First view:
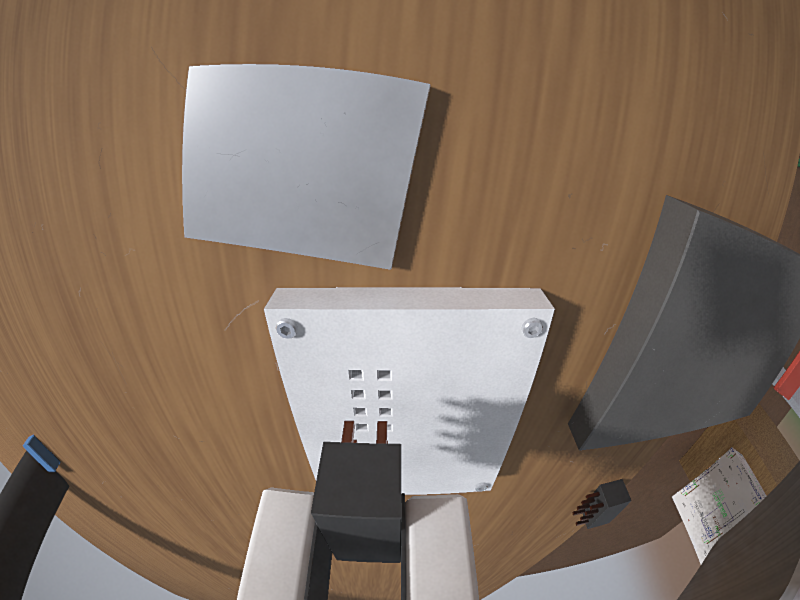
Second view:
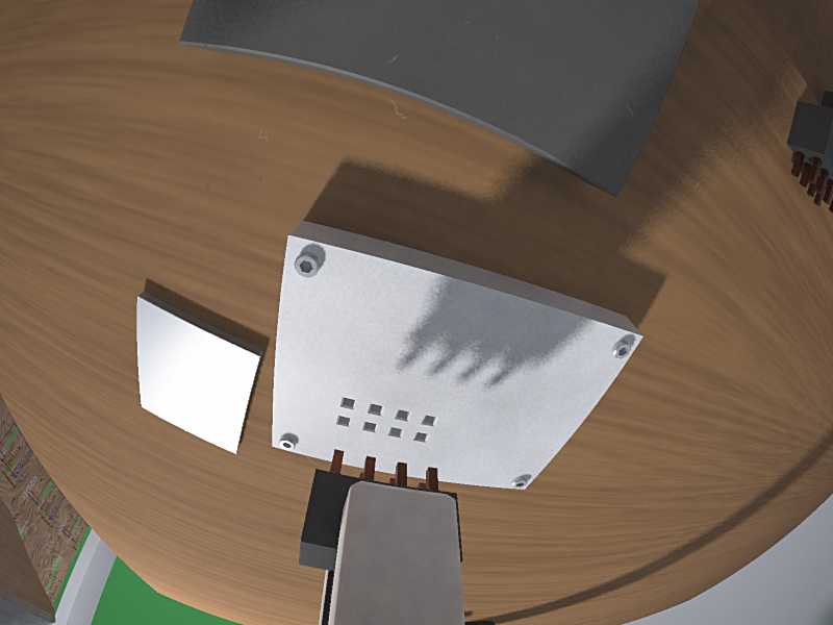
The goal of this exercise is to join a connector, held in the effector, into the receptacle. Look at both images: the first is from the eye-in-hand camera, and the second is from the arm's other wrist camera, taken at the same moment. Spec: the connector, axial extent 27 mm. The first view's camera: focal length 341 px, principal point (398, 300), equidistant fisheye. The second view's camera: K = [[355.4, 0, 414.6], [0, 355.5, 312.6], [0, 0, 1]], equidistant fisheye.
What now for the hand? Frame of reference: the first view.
It's lined up and straight, so push it straight in.
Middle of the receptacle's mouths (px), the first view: (372, 403)
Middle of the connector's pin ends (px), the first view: (369, 451)
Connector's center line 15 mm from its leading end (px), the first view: (365, 500)
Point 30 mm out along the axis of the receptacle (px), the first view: (366, 491)
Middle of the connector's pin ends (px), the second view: (382, 470)
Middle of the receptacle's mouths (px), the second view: (386, 421)
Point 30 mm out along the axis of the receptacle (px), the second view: (379, 512)
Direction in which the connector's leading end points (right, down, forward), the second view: [0.00, -0.51, 0.86]
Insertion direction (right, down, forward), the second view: [0.00, -0.51, 0.86]
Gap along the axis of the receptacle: 17.5 mm
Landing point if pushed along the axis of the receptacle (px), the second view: (386, 421)
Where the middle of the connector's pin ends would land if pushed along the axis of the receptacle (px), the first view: (372, 403)
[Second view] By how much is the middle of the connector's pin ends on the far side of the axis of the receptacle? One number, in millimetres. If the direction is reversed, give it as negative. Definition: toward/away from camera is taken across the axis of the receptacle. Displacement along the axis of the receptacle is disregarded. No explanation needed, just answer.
0.0
